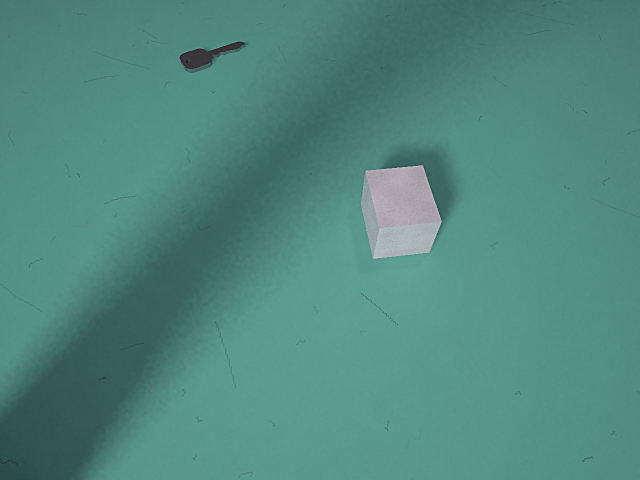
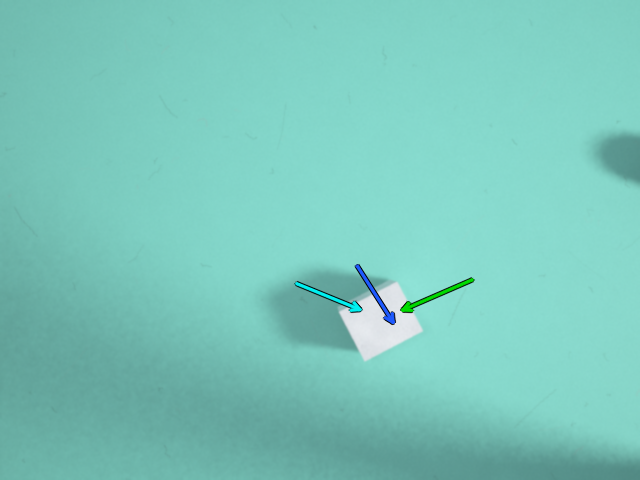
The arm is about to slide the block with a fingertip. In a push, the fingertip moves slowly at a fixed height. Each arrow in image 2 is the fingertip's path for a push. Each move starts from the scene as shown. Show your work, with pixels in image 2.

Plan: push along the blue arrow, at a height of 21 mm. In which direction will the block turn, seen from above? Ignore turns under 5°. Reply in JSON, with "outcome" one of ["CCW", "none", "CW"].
Center of mass: [378, 318]
Path: [357, 266] to [393, 322]
Looking along the push, its line passes 7 mm left of the center of mass.
Pushing on the left turns it clockwise.
Answer: {"outcome": "CW"}

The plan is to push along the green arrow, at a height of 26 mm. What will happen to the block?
Center of mass: [378, 318]
Path: [472, 279] to [402, 309]
The line of the push goes through the center of mass.
That leaves almost no lever to turn it.
Answer: It slides along with almost no turn.
